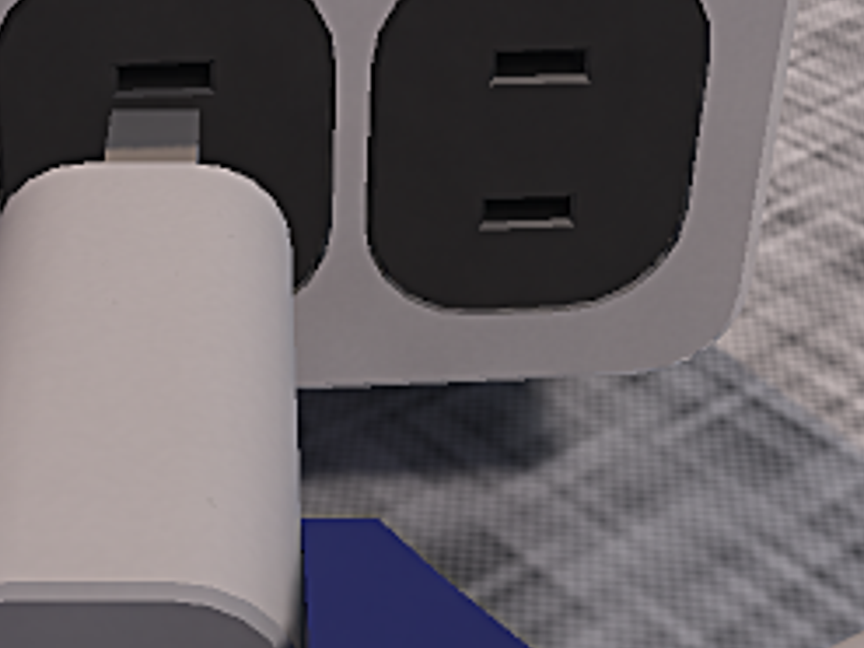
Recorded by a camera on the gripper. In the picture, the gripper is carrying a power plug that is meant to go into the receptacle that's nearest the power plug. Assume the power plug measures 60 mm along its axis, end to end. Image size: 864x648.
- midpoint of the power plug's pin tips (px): [157, 195]
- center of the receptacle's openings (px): [165, 154]
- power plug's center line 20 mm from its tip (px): [144, 338]
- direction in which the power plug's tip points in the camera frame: [0.00, -0.49, 0.87]
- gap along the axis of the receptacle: 3.3 mm
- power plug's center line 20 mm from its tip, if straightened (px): [168, 351]
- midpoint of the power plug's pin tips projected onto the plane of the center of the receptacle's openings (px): [156, 173]

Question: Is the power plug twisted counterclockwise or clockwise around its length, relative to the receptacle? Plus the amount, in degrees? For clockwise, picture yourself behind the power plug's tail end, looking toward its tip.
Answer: 0°

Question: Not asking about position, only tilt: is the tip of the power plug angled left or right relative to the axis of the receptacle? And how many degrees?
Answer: 4° right

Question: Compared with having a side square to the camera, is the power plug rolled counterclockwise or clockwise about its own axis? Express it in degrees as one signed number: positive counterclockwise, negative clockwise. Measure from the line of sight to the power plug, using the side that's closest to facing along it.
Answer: 6

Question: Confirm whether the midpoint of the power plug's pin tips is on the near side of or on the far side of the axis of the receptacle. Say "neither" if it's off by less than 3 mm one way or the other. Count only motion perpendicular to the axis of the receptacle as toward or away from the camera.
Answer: neither

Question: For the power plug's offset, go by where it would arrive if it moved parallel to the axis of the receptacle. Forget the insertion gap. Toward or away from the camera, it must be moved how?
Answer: Toward the camera

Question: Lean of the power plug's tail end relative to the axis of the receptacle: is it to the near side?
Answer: yes
